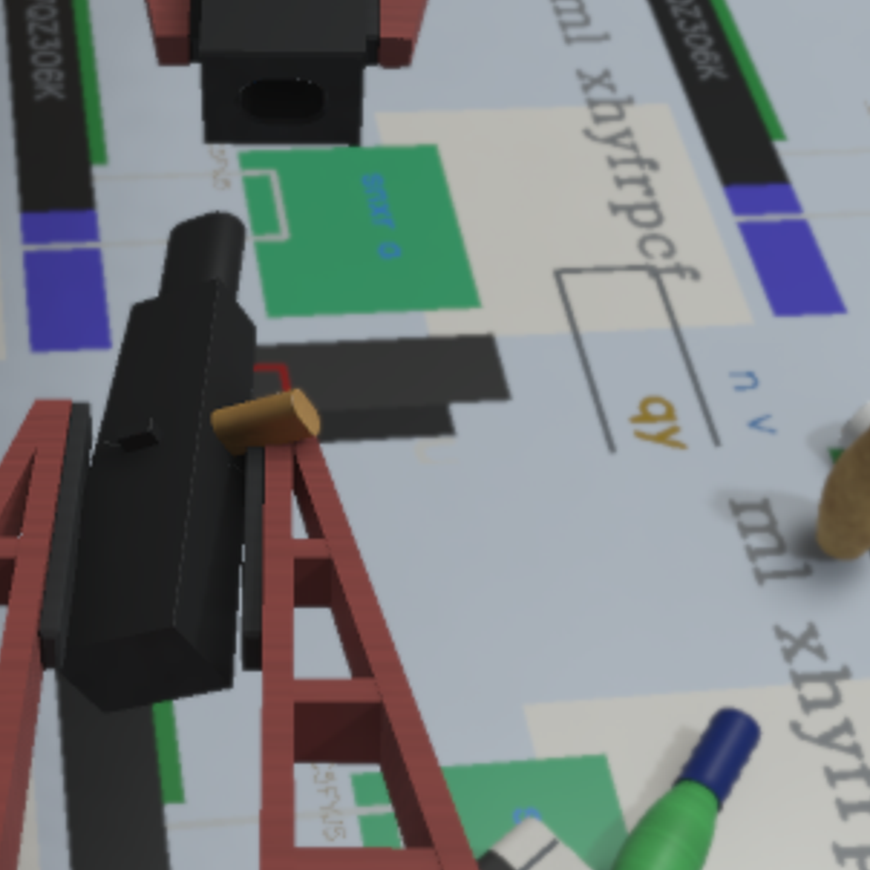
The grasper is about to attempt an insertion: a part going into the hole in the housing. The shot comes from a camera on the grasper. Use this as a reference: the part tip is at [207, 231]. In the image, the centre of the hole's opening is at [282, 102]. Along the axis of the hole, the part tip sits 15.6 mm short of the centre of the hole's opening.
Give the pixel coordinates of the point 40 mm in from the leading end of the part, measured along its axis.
[151, 580]
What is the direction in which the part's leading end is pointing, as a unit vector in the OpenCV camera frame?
[0.10, -0.78, 0.62]
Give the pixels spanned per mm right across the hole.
10.1
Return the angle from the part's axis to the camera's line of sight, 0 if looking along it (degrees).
46 deg
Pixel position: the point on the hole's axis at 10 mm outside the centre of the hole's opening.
[280, 177]
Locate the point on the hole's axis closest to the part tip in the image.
[279, 221]
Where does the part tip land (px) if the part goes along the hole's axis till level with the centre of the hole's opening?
[214, 113]
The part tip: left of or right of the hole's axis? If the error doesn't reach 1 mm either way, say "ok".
Left
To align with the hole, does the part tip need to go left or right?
Right
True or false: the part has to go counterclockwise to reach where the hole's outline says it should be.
False.
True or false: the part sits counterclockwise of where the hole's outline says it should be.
True.
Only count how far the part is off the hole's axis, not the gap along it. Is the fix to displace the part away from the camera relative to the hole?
No
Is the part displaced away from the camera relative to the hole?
Yes
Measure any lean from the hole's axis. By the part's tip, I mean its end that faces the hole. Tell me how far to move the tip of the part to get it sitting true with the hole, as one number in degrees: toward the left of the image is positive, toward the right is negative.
4°
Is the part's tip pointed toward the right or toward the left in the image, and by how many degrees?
Toward the right, 4°
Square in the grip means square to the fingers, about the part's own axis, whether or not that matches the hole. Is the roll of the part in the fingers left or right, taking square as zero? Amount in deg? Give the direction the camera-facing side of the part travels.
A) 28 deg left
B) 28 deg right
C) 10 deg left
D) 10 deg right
A
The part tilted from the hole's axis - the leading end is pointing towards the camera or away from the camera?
Away
